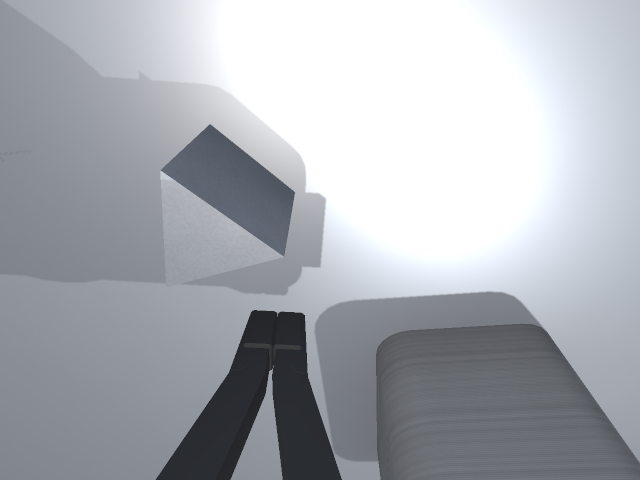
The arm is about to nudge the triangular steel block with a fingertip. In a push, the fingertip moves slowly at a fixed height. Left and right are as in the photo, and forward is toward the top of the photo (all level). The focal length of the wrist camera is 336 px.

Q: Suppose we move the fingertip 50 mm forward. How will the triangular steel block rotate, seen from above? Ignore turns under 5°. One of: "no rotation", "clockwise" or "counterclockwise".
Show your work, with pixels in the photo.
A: The push goes from (278, 323) to (266, 195).
In the photo, it goes mostly up.
The center of mass is at (224, 206).
The push's line passes right of the center of mass.
Pushing up, right of the center of mass, turns it counterclockwise.
Answer: counterclockwise

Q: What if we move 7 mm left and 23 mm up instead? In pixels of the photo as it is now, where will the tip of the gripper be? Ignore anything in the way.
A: (247, 381)

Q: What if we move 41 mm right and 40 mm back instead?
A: (383, 390)
